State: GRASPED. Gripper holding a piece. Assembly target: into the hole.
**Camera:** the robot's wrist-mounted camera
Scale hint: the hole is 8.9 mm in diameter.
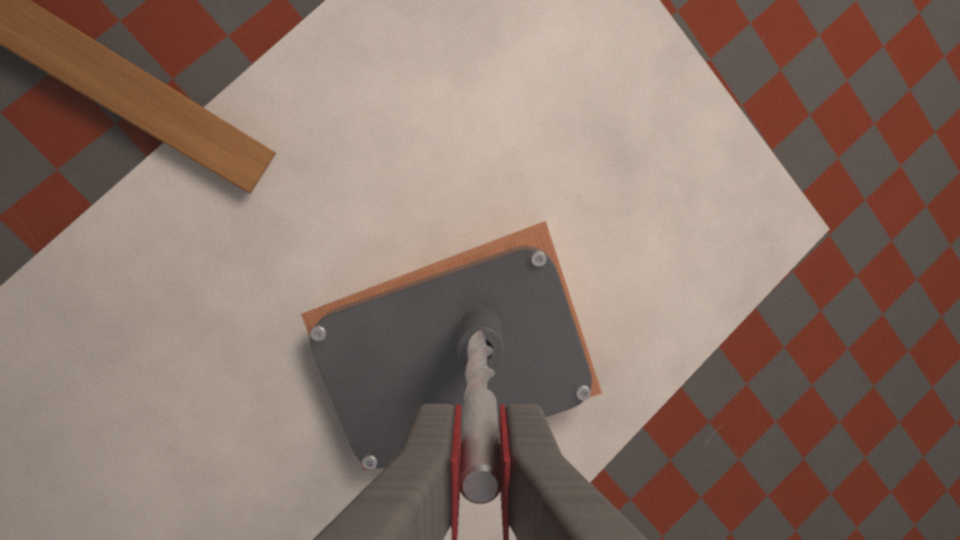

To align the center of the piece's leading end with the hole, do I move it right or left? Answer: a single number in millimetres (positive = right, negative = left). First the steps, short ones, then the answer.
Leading end at [480, 342], hole at [480, 350]
Gap along the axis ≈ 1.3 mm
Pushed straight in, it lands at [480, 341]
Its miss has a component of 0.3 px left
Scale that way ≈ 2.88 px/mm
Offset = 0.3 / 2.88 = 0.1 mm
Final answer: 0.1
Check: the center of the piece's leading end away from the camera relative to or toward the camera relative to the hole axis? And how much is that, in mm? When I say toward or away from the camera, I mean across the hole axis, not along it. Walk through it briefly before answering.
Leading end at [480, 342], hole at [480, 350]
Gap along the axis ≈ 1.3 mm
Pushed straight in, it lands at [480, 341]
Its miss has a component of 9.1 px toward the camera
Scale that way ≈ 2.78 px/mm
Offset = 9.1 / 2.78 = 3.3 mm
Final answer: toward, 3.3 mm
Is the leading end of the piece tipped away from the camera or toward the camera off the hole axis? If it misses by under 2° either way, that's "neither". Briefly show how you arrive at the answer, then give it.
Leading end at [480, 342]
50 mm back along its center line: [480, 395]
If it were straight, that would be at [480, 394]
The difference has a component of 1.4 px away from the camera
At about 3.51 px/mm, that's 1.4 / 3.51 = 0.4 mm
Its back end leans asin(0.4 / 50) = 0° that way
Final answer: neither
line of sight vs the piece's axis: 17°
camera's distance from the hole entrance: 23.5 cm
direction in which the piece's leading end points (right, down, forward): [0.00, -0.18, 0.98]
